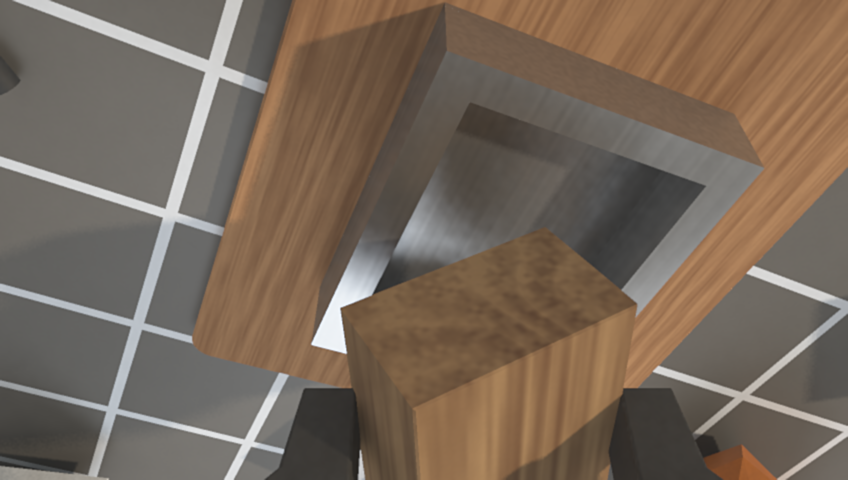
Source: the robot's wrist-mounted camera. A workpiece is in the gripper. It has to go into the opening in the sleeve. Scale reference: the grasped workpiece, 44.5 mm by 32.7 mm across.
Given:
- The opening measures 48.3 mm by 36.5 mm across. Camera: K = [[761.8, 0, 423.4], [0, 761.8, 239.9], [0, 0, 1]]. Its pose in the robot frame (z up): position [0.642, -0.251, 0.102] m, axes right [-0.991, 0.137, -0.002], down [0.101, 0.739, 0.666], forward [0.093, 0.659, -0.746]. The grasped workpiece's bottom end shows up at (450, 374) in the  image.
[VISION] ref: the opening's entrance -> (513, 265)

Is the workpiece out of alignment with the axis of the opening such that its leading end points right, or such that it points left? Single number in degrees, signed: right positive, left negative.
-30

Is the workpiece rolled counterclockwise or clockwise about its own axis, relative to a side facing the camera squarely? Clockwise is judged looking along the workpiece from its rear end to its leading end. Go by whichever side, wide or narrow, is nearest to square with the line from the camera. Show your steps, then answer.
Across its leading end, its midline runs from (355, 418) to (536, 335)
Square to the camera, that would run from (368, 443) to (531, 308)
So it's rolled about 24° clockwise
So: clockwise

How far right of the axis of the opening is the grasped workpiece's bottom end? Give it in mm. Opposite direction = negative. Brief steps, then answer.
Leading end at (450, 374), opening at (513, 265)
Gap along the axis ≈ 11.0 mm
Pushed straight in, it lands at (449, 321)
Its miss has a component of 68.7 px left
Scale that way ≈ 6.25 px/mm
Offset = 68.7 / 6.25 = 11.0 mm
So: -11.0

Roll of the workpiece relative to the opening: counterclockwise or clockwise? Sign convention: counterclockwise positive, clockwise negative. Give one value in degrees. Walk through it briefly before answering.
Across its leading end, its midline runs from (355, 418) to (536, 335)
Matched to the opening, that would run from (359, 385) to (528, 366)
So it's rolled about 23° counterclockwise
So: 23

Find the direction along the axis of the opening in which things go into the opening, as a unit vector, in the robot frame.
[0.00, 0.00, -1.00]

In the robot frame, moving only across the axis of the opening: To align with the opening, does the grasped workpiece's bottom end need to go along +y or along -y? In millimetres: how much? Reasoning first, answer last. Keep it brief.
Move right ≈ 11.0 mm, along [-1.00, 0.04, 0.00]
Move farther from the camera ≈ -11.9 mm, along [0.04, 1.00, 0.00]
y: 11.0 × 0.04 + -11.9 × 1.0 = -11.5 mm
So: -y, 11.5 mm

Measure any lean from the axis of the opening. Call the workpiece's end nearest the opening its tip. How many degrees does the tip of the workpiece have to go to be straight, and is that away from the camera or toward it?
2°, toward the camera

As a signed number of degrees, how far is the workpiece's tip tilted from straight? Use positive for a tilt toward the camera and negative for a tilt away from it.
-2°

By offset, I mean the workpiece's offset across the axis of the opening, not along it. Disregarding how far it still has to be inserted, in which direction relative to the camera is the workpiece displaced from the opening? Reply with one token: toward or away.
away

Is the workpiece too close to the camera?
No.

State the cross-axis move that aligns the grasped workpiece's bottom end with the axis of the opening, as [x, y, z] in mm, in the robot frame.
[-11.4, -11.4, 0.0]

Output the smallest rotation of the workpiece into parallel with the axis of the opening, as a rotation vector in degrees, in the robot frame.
[-1, 30, 0]
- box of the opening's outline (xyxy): [352, 102, 706, 383]
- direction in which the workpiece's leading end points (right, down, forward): [-0.49, -0.51, 0.71]
